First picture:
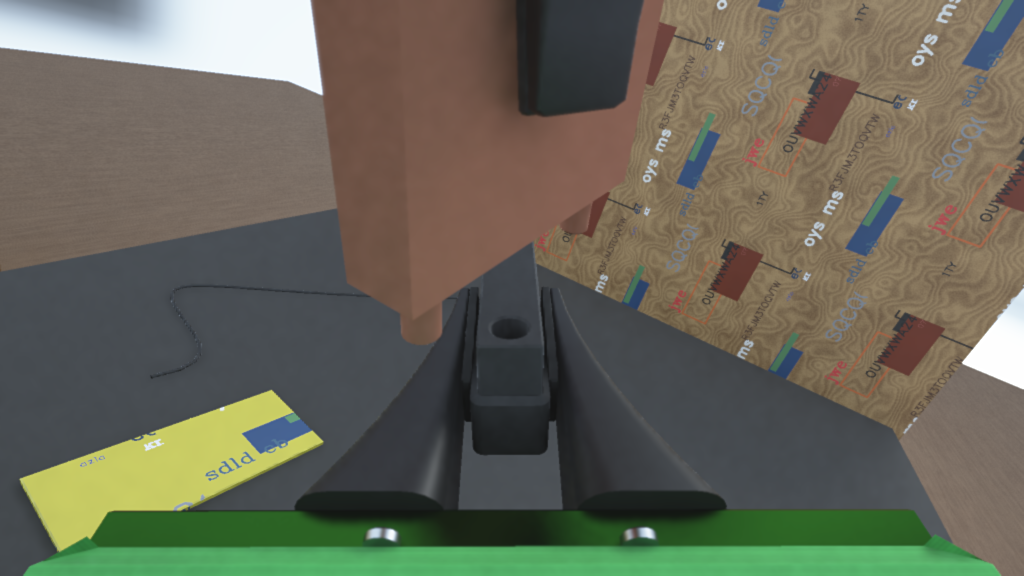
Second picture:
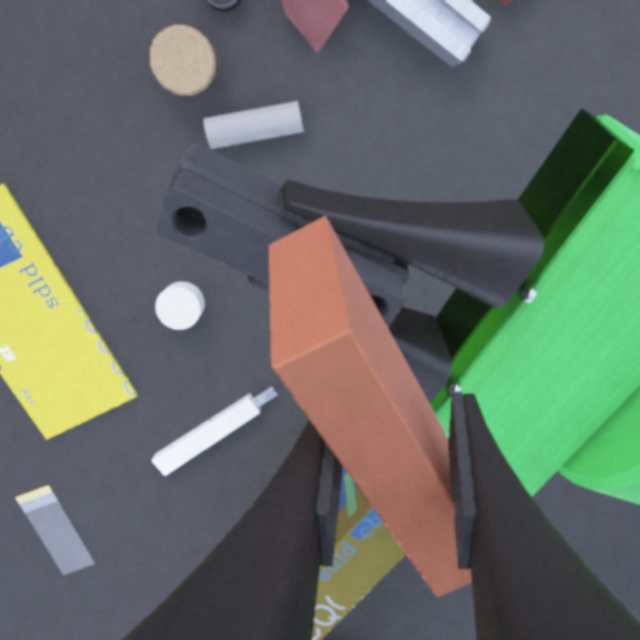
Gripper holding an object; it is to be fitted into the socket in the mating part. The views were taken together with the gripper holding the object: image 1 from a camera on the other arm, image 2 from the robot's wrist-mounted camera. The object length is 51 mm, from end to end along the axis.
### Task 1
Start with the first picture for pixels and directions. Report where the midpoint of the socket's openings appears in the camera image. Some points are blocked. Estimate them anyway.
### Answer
[509, 270]
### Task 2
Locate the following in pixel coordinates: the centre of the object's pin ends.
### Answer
[510, 272]
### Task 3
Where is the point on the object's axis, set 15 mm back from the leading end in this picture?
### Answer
[517, 195]
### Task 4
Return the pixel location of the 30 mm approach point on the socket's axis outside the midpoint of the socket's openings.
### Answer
[509, 130]
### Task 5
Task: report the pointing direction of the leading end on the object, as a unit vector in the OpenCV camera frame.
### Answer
[-0.08, 0.81, 0.58]
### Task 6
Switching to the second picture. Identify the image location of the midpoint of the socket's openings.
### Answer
[285, 267]
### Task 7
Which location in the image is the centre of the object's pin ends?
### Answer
[361, 324]
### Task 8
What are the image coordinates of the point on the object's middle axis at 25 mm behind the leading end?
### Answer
[377, 390]
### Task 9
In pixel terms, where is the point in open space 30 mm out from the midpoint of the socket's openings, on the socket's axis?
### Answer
[270, 340]
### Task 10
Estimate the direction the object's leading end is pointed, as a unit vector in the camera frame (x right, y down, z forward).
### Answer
[-0.14, -0.57, 0.81]
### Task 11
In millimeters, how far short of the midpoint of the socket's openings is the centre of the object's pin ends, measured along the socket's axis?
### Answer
9.5 mm
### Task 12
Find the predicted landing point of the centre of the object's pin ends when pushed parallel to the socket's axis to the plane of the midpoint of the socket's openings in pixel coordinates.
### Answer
[361, 303]
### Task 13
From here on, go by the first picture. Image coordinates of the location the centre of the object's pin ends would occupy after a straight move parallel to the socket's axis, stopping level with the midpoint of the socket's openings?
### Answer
[510, 318]
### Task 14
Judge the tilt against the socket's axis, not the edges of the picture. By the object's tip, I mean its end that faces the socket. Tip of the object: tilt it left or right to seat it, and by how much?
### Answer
Right by 5°
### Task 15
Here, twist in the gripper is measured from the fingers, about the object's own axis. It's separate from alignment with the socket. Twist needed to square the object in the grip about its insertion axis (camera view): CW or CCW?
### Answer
CW
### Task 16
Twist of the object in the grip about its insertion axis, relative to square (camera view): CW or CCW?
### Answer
CCW
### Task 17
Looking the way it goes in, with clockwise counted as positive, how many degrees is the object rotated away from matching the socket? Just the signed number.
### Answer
+36
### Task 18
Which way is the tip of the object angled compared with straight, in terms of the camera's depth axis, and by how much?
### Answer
Away from the camera, 6°
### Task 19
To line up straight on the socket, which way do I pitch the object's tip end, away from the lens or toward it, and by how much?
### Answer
Toward the lens, 6°
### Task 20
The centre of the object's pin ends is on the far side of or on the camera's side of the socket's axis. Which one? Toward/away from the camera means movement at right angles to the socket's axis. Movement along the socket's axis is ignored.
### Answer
camera's side
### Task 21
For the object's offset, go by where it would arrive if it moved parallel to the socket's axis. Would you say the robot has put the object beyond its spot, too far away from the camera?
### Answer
No
